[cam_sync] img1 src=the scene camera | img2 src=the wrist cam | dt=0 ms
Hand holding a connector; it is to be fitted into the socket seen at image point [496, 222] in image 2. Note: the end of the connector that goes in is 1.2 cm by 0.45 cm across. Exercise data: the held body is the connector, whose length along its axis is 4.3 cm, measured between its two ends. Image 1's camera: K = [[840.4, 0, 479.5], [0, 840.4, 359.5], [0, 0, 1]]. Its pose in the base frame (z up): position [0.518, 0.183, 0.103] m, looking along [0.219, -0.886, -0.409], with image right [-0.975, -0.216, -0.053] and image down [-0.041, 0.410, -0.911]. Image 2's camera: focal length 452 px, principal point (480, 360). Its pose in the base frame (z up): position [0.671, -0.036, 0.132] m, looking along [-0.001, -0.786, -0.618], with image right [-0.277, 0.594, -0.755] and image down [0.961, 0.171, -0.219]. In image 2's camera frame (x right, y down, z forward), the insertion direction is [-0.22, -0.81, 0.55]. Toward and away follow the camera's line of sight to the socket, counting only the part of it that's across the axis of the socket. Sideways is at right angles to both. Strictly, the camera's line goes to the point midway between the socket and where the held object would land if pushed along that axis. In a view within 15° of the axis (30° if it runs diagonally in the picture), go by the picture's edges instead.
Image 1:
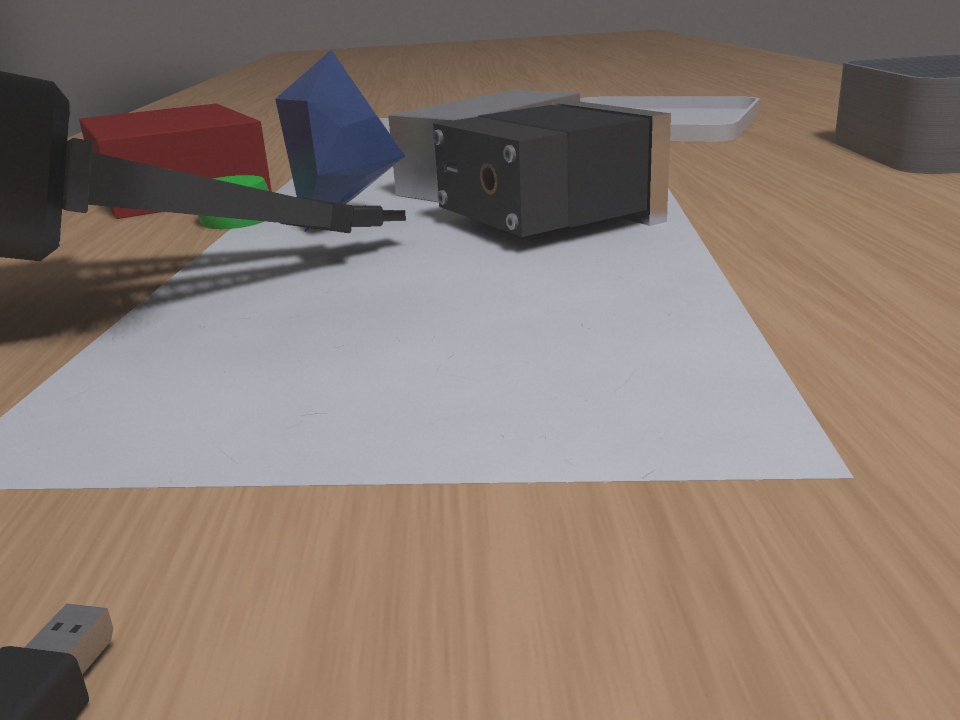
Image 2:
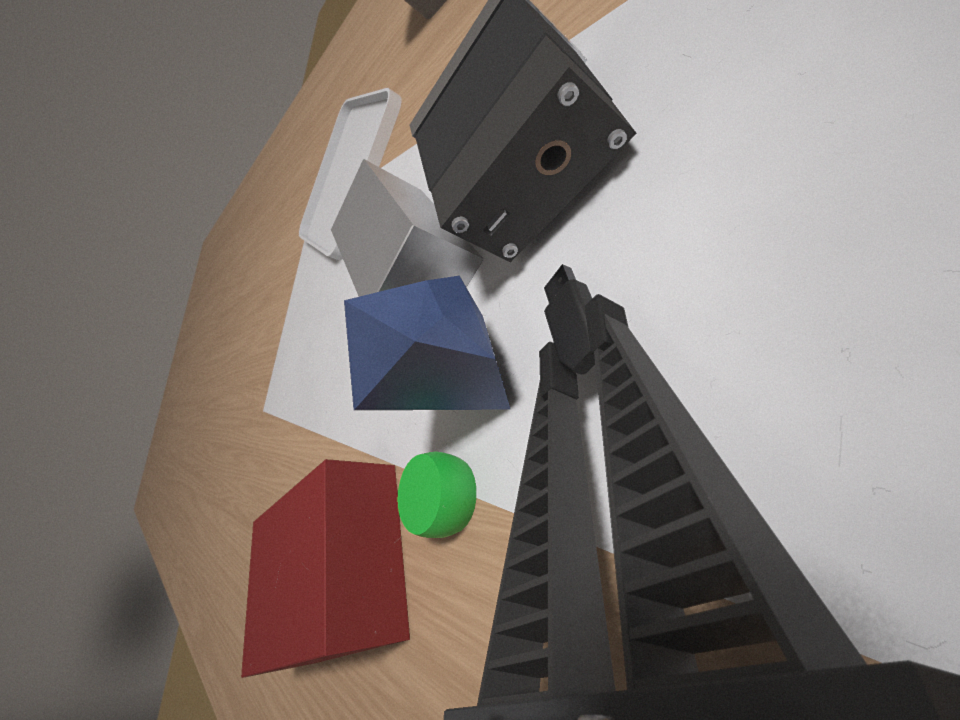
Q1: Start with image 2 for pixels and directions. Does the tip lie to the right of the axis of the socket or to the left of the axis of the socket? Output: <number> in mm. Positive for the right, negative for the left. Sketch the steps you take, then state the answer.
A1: Tip at (557, 277), socket at (496, 222)
Gap along the axis ≈ 30.9 mm
Pushed straight in, it lands at (533, 224)
Its miss has a component of 33.8 px to the right
Scale that way ≈ 2.52 px/mm
Offset = 33.8 / 2.52 = 13.4 mm
So: 13.4
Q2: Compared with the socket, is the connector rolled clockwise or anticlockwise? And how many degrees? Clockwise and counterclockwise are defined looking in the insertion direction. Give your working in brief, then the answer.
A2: Across its tip, its midline runs from (548, 289) to (566, 265)
Matched to the socket, that would run from (546, 288) to (568, 266)
So it's rolled about 9° anticlockwise
So: 9° anticlockwise
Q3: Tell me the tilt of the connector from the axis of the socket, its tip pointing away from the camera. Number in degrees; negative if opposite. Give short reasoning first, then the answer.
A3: Tip at (557, 277)
30 mm back along its center line: (577, 333)
If it were straight, that would be at (585, 341)
The difference has a component of 8.2 px nearer to the camera
At about 1.6 px/mm, that's 8.2 / 1.6 = 5.1 mm
Its rear end leans asin(5.1 / 30) = 10° that way, so its tip points further from the camera
So: 10
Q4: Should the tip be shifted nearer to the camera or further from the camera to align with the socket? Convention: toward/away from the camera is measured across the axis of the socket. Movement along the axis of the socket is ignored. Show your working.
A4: Image 2: tip at (557, 277), socket at (496, 222)
Image 1: tip at (399, 215), socket at (450, 168)
Let g be the gap along the axis, d the offset away from image 2's camera, and s the offset to the right in image 2
s ≈ 13.4 mm
In image 2 it looks 26.7 mm out along the axis: 0.66 g + 0.75 d - 0.04 s = 26.7
In image 1 it looks 15.8 mm across the axis (down is positive): 0.74 d + 0.67 s = 15.8
Solving: g = 30.8 mm, d = 9.2 mm
So: Nearer
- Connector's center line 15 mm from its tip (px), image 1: (367, 215)
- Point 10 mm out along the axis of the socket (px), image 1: (430, 171)
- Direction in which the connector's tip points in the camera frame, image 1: [0.82, -0.11, 0.56]
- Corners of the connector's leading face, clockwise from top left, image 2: (561, 263), (571, 267), (552, 291), (543, 287)
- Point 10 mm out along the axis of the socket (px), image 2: (502, 238)
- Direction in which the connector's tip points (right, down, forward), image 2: [-0.11, -0.73, 0.67]
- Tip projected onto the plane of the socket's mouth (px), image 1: (460, 203)
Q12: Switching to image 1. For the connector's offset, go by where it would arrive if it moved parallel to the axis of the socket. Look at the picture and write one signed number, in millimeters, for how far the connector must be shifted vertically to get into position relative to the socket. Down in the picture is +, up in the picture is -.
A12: -15.9 mm
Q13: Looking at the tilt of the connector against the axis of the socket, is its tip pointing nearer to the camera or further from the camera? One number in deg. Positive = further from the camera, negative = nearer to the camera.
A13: 5
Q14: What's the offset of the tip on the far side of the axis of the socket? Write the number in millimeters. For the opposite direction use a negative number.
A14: -3.3
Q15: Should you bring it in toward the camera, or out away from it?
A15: Out away from it
